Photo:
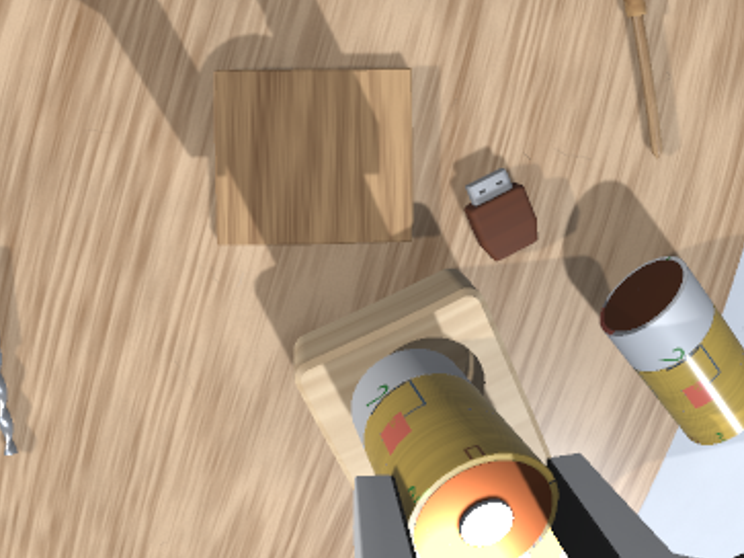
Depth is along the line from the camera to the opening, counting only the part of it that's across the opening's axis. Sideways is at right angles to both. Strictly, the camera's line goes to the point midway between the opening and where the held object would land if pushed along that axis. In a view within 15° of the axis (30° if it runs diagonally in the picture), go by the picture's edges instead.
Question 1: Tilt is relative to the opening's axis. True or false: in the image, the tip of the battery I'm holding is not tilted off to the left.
False
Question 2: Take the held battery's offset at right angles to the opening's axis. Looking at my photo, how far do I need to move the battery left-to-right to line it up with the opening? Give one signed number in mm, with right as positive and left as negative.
+6.0 mm
